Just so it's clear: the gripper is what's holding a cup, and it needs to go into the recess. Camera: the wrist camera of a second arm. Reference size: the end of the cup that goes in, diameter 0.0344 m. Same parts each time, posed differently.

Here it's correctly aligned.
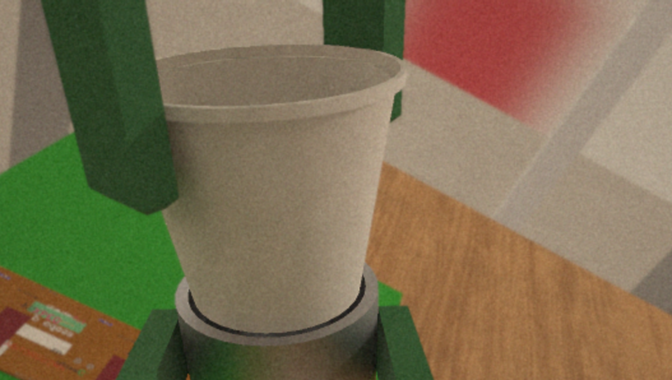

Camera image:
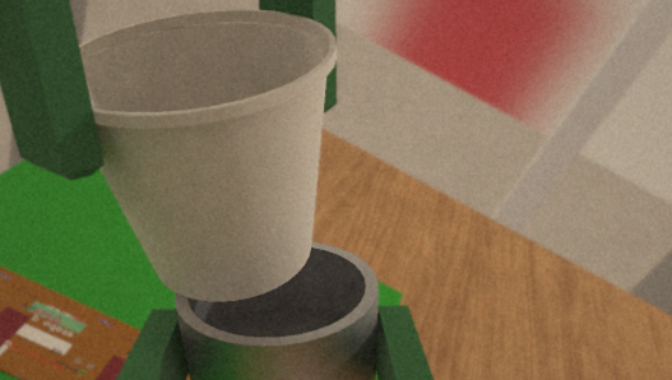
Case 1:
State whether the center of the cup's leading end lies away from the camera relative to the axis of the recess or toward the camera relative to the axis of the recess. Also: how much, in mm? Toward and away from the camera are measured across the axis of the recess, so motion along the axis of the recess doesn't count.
12.3 mm away
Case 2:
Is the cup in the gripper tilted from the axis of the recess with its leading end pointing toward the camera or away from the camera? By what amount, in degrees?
9 degrees away
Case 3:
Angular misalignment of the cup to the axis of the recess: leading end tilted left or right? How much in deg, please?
3 degrees right
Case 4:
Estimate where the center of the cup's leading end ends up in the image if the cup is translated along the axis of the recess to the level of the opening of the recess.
(235, 261)

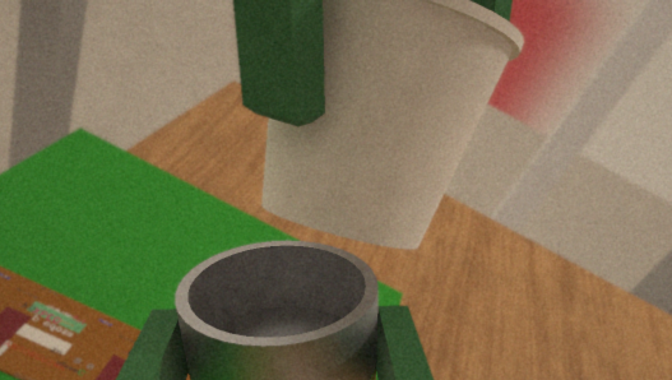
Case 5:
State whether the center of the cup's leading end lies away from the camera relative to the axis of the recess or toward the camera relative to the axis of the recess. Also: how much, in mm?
9.7 mm away
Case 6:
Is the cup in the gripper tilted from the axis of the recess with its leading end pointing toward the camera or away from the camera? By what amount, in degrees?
17 degrees toward
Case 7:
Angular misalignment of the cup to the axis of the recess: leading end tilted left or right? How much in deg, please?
17 degrees left
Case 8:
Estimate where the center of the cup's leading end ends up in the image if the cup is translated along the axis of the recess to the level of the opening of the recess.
(340, 260)

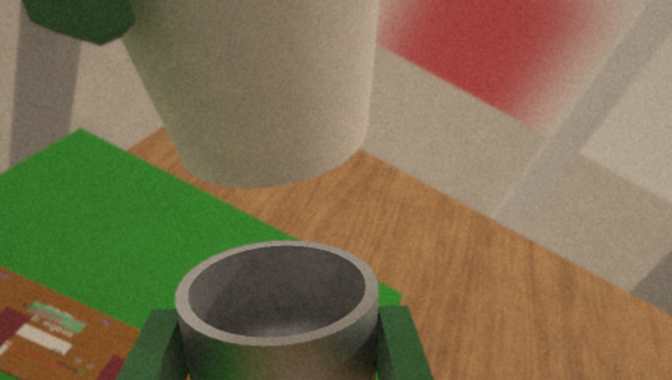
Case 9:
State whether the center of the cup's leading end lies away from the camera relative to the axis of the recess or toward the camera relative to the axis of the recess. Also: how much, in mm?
2.1 mm away
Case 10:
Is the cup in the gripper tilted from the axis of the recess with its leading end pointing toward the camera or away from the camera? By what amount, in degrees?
10 degrees away
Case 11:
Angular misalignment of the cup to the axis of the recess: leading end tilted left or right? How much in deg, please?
6 degrees right
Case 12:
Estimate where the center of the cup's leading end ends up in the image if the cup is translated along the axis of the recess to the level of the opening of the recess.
(284, 280)
